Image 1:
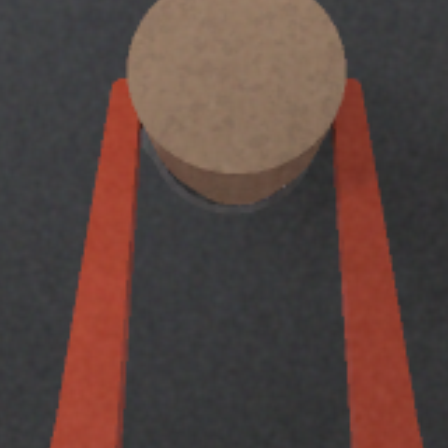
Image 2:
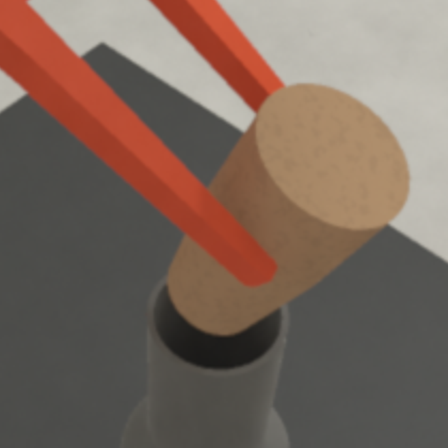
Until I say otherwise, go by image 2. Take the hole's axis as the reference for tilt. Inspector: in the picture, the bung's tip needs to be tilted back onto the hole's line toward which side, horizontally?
Right

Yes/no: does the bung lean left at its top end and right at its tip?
no

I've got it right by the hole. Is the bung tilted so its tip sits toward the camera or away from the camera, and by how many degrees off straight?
Tip away from the camera, 4°

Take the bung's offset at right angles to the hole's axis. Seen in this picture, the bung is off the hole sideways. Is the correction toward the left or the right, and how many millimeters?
Toward the right, 1.0 mm

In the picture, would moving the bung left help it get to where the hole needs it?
No
